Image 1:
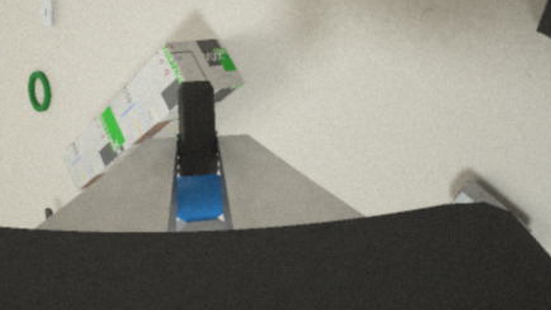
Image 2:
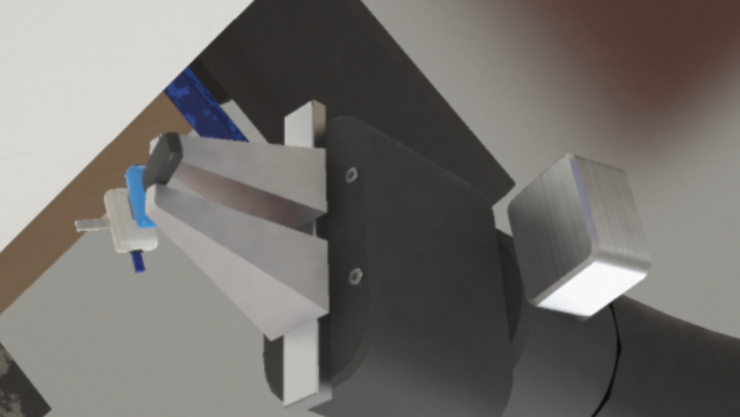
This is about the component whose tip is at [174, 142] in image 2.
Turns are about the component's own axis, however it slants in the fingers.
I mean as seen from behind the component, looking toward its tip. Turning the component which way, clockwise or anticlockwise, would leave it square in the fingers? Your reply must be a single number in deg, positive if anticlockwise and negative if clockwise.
17

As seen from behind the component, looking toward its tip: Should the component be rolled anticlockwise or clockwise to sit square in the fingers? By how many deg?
17° anticlockwise

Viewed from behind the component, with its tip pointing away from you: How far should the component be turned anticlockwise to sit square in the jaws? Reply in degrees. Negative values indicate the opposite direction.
17

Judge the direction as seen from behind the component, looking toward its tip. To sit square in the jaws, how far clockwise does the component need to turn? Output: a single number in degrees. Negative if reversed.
-17
